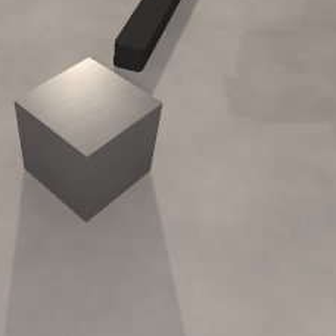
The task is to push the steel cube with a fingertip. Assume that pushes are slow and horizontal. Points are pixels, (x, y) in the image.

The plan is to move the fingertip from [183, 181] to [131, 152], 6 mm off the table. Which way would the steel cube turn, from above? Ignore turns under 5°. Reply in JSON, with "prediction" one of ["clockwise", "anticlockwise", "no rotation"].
{"prediction": "anticlockwise"}
